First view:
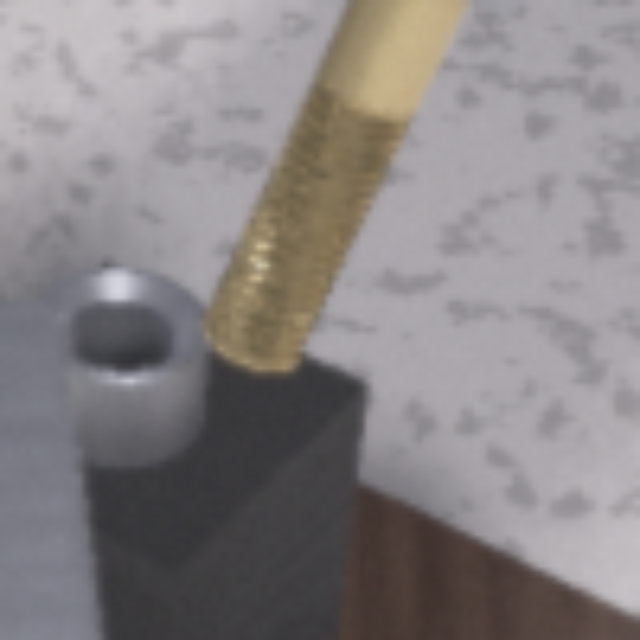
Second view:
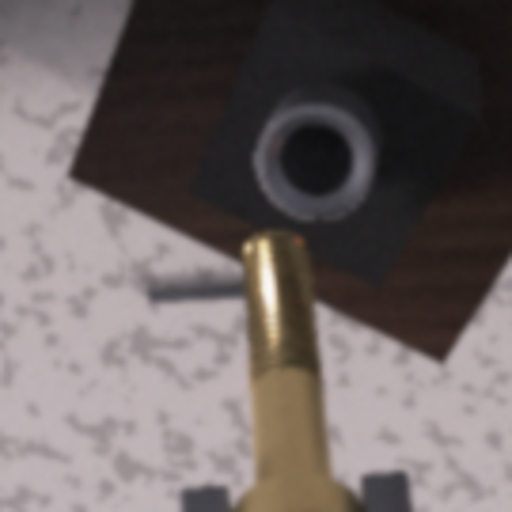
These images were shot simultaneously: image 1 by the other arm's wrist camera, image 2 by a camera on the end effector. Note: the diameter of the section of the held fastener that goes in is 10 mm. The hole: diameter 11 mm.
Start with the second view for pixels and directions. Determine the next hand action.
Tilt the held fastener's tail end 16 deg to the left and 12 deg nearer to the camera, pivoting on its tip. Shift the held fastener 0.6 mm to the right and 13.7 mm nearer to the camera. Then slide it straight in.
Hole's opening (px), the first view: [121, 320]
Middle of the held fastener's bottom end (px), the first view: [248, 342]
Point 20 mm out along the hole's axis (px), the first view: [132, 154]
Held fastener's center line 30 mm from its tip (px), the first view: [373, 75]
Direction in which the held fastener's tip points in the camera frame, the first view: [-0.31, 0.83, 0.47]
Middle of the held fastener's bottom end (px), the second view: [276, 255]
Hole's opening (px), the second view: [315, 164]
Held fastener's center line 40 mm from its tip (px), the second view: [292, 460]
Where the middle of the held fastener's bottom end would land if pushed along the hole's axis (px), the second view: [280, 245]
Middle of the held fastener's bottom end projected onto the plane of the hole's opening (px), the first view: [245, 374]

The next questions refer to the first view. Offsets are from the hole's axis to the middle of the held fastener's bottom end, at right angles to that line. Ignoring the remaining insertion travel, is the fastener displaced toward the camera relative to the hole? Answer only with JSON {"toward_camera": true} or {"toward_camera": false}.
{"toward_camera": true}

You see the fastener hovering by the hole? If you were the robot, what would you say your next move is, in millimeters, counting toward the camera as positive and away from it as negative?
-6.3 mm
